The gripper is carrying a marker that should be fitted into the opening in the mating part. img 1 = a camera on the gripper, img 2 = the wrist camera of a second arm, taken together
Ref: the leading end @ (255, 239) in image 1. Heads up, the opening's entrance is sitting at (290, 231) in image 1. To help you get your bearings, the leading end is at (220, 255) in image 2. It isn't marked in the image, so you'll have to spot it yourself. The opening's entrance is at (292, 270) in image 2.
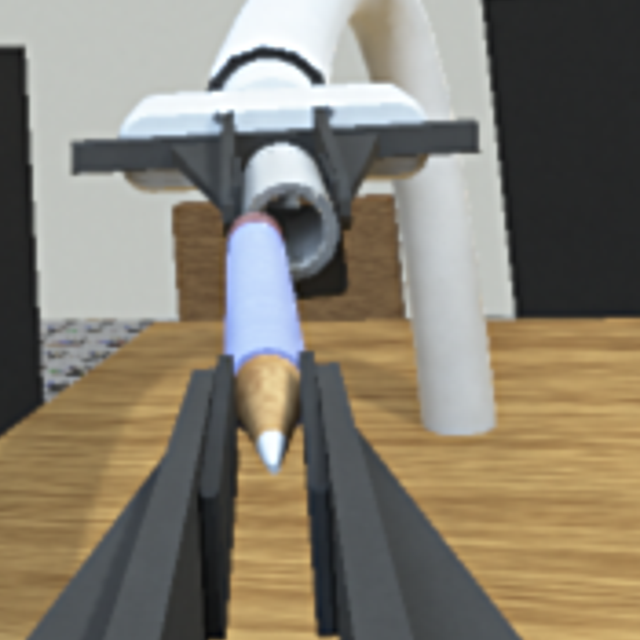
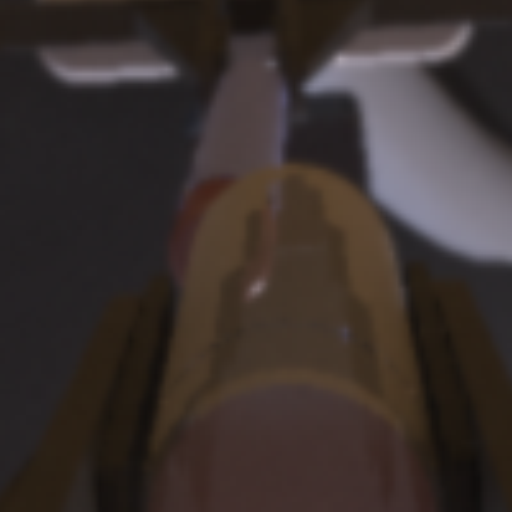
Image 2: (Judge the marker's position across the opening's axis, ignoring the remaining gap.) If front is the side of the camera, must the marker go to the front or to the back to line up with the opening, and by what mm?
To the front, 1.6 mm.
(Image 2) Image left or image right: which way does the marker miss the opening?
Image left
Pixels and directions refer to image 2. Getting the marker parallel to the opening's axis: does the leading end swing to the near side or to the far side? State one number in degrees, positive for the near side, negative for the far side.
-1
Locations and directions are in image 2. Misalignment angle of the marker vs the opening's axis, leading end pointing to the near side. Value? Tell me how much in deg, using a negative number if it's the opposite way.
1
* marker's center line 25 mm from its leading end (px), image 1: (257, 269)
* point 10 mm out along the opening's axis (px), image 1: (292, 242)
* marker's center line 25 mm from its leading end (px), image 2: (232, 193)
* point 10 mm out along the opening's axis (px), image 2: (292, 239)
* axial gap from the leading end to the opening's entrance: 7.7 mm
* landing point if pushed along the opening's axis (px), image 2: (217, 280)
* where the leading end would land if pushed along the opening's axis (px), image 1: (254, 230)
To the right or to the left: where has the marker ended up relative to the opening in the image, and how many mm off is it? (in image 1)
To the left, 7.5 mm
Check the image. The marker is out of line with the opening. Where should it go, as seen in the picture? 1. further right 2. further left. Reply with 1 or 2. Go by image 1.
1
